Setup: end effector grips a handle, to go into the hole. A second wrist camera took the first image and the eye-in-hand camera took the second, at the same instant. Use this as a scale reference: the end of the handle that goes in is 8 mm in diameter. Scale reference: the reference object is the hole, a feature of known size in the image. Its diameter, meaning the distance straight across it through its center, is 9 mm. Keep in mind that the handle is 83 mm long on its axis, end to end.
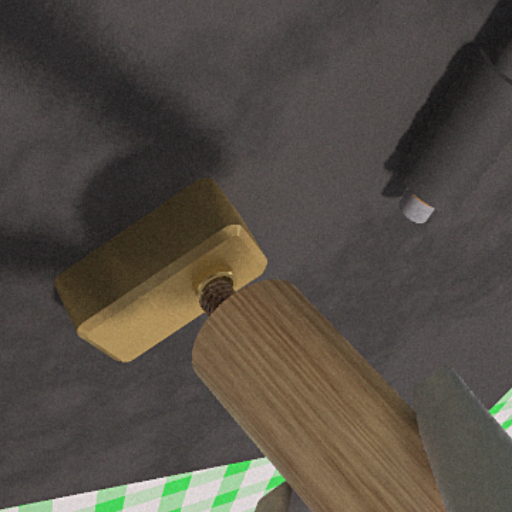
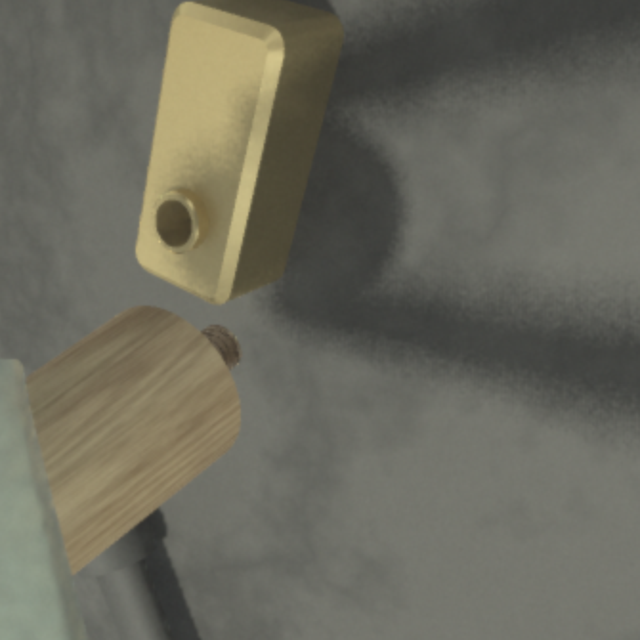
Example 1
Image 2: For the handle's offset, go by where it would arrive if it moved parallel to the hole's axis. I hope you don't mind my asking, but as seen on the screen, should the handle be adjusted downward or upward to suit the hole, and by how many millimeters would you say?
Upward, 23 mm
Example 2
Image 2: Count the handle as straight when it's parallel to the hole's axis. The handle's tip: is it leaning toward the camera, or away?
toward
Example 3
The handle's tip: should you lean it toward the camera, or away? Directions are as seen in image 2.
away
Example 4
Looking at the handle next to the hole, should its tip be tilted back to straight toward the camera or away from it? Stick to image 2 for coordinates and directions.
Its tip should be tilted back away from the camera.
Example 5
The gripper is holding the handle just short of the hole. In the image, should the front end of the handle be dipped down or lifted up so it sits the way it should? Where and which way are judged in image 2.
down
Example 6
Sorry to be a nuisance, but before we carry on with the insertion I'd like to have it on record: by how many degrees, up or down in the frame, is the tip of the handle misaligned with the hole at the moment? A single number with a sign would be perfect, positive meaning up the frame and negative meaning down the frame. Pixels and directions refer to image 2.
+10°
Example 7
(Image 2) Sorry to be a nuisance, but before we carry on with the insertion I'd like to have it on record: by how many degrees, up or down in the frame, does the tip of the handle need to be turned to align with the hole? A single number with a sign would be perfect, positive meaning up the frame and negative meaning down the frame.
-10°
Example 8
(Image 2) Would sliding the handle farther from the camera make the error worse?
No
